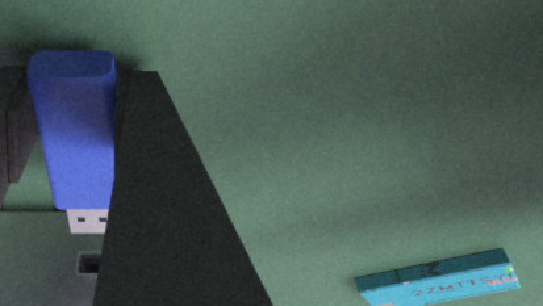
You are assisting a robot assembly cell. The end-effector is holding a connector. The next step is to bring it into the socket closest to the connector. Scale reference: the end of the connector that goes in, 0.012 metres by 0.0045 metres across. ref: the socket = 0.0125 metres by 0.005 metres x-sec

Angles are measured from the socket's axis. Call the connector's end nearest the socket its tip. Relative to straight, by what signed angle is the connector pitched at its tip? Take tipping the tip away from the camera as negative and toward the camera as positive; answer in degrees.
+10°

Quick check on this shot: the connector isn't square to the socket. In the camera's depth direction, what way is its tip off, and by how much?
Toward the camera, 10°
